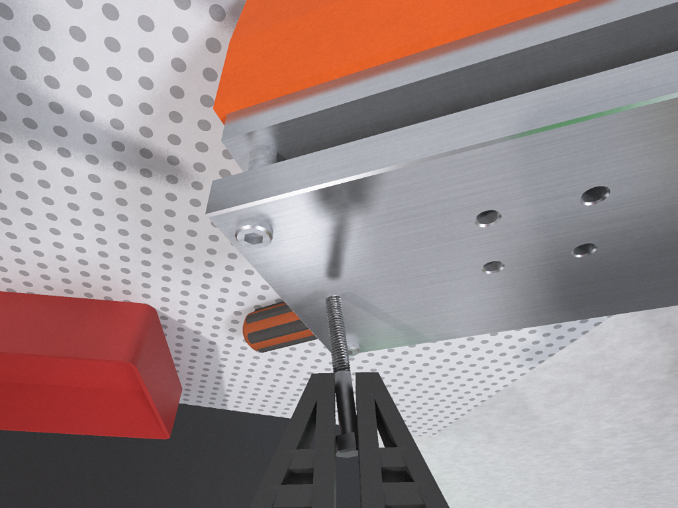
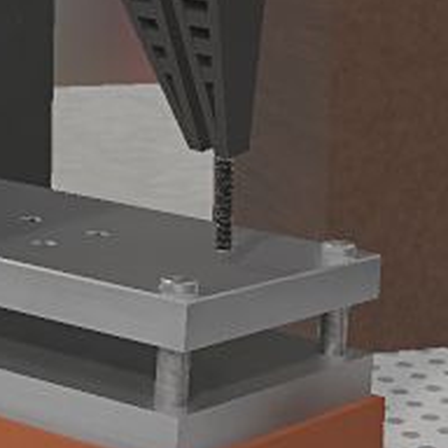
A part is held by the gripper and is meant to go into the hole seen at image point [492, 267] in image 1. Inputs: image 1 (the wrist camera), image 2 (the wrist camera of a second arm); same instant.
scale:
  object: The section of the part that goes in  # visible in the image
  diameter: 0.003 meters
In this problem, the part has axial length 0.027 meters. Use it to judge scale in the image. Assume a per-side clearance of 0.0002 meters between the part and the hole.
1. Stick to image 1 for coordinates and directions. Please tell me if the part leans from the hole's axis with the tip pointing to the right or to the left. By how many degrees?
Left, 6°
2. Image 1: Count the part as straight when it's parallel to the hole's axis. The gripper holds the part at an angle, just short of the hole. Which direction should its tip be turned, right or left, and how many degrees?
Right, 6 degrees
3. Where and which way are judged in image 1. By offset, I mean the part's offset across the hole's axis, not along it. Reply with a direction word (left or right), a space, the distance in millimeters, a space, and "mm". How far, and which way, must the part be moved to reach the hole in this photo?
right 29.3 mm
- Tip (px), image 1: (333, 298)
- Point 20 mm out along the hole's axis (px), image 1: (521, 376)
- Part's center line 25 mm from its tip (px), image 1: (350, 439)
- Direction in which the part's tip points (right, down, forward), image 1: [-0.11, -0.80, 0.58]
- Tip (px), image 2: (223, 250)
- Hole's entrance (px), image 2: (97, 233)
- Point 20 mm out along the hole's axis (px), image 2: (105, 118)
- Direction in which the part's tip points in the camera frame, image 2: [-0.01, 1.00, -0.07]
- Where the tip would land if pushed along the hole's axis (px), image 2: (222, 266)
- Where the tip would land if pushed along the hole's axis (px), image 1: (332, 286)
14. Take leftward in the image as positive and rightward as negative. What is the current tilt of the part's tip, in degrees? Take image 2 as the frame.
-3°
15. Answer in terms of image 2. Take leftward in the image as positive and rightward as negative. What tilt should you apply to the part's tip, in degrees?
3°
